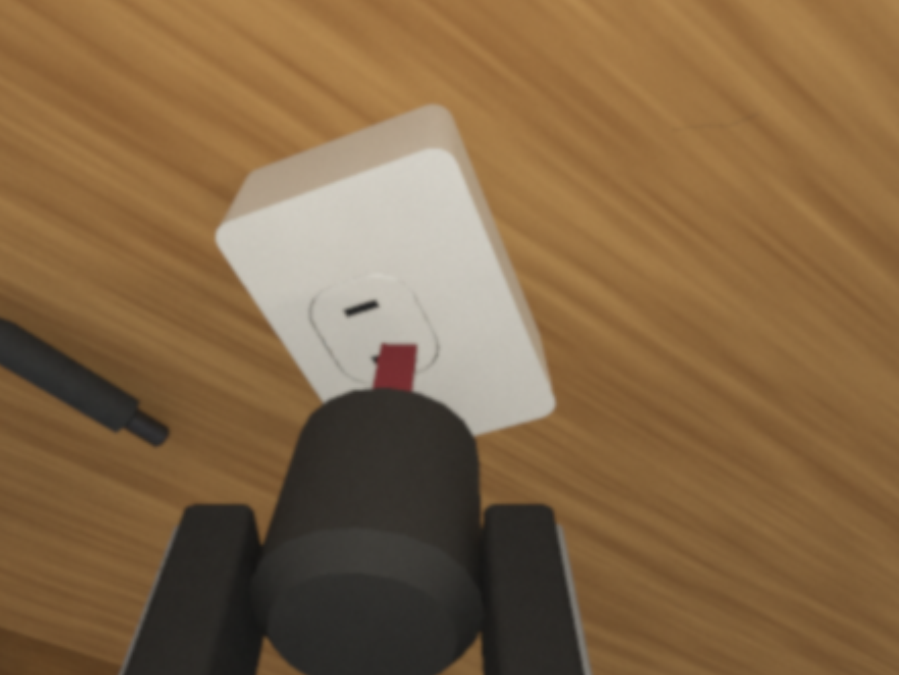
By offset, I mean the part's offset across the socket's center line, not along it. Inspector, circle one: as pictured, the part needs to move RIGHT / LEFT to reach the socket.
Left
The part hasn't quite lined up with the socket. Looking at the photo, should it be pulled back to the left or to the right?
It should be pulled back to the left.
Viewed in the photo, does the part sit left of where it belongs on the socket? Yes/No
No
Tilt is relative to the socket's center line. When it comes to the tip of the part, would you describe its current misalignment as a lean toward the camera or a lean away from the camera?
Away
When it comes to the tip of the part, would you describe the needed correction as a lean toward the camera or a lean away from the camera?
Toward
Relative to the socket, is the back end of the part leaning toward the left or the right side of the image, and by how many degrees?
Toward the left side, 4 degrees
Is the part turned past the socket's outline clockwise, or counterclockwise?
clockwise
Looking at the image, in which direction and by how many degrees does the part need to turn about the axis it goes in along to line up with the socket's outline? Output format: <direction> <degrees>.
counterclockwise 22
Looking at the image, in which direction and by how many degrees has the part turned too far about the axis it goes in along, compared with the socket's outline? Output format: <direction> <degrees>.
clockwise 22
